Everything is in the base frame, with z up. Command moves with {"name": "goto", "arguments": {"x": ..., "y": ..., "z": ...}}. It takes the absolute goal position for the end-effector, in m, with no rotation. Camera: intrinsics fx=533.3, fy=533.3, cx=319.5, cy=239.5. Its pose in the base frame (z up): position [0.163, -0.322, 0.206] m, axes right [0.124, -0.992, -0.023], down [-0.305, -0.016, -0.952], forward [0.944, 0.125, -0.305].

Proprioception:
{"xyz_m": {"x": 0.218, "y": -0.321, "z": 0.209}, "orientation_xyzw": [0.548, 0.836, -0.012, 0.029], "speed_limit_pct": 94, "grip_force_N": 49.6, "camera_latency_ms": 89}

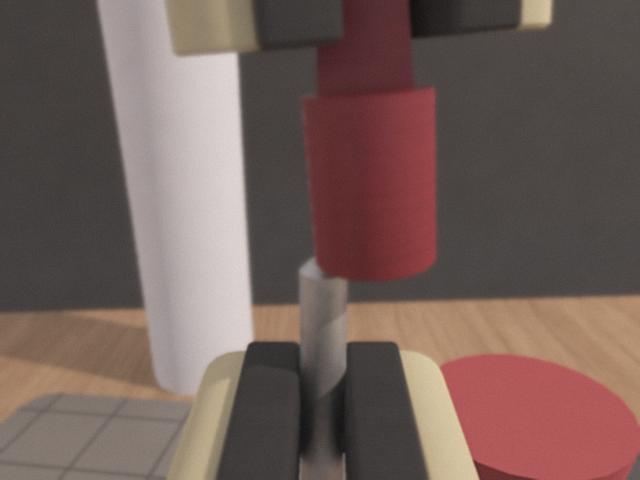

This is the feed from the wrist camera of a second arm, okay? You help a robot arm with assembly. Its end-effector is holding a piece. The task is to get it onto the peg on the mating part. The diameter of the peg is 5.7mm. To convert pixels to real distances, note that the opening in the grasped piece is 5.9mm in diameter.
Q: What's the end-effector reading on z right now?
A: 0.209 m
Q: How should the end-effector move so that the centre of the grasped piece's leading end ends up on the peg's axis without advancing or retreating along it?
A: {"name": "goto", "arguments": {"x": 0.218, "y": -0.315, "z": 0.209}}
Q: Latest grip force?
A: 49.6 N
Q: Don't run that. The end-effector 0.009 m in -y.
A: {"name": "goto", "arguments": {"x": 0.218, "y": -0.330, "z": 0.209}}
